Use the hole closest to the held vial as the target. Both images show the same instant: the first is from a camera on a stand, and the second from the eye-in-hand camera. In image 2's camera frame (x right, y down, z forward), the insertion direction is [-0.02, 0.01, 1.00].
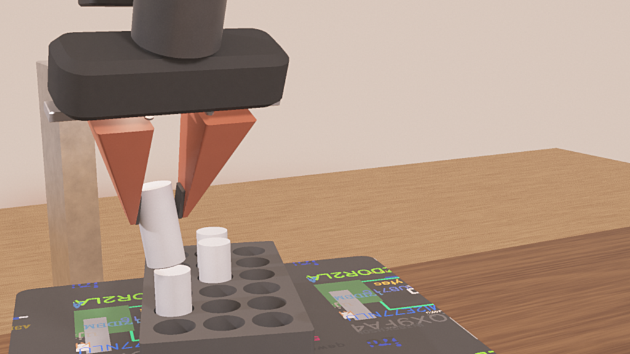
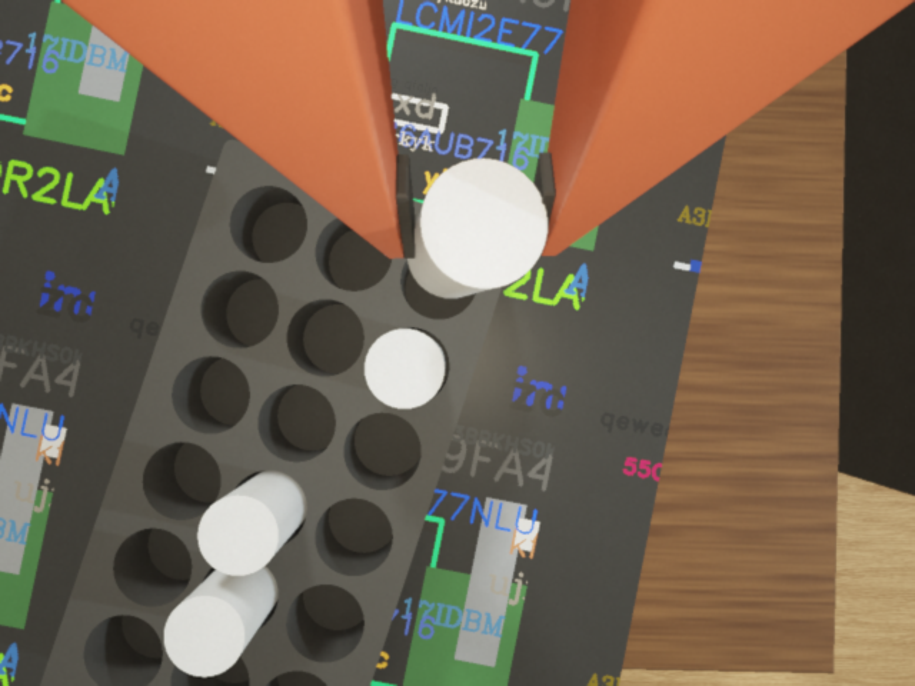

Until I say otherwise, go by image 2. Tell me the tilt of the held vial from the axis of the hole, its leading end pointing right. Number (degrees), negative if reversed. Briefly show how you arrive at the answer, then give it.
Leading end at [450, 254]
30 mm back along its center line: [468, 238]
If it were straight, that would be at [450, 231]
The difference has a component of 17.5 px right
At about 4.65 px/mm, that's 17.5 / 4.65 = 3.8 mm
Its rear end leans asin(3.8 / 30) = 7° that way, so its leading end points left
So: -7
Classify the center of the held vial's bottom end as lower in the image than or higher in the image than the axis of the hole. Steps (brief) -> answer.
Leading end at [450, 254], hole at [439, 281]
Gap along the axis ≈ 42.2 mm
Pushed straight in, it lands at [450, 275]
Its miss has a component of 5.5 px toward the top of the picture
Scale that way ≈ 2.91 px/mm
Offset = 5.5 / 2.91 = 1.9 mm
So: higher
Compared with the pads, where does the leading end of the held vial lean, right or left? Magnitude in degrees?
7° left
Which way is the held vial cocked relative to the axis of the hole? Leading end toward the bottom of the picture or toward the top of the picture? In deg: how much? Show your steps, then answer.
Leading end at [450, 254]
30 mm back along its center line: [468, 238]
If it were straight, that would be at [450, 231]
The difference has a component of 7.2 px toward the bottom of the picture
At about 4.63 px/mm, that's 7.2 / 4.63 = 1.6 mm
Its rear end leans asin(1.6 / 30) = 3° that way, so its leading end points toward the top of the picture
So: 3° up
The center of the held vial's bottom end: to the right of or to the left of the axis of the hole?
right
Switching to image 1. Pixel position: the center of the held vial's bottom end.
[166, 263]
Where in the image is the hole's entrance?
[174, 326]
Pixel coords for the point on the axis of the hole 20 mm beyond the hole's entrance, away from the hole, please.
[173, 296]
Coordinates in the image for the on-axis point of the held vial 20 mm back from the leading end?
[160, 232]
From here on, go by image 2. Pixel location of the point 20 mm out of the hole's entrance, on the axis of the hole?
[437, 273]
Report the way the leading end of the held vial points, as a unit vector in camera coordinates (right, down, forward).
[-0.14, -0.04, 0.99]
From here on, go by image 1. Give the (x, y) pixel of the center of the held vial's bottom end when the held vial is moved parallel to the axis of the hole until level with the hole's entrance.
[169, 328]
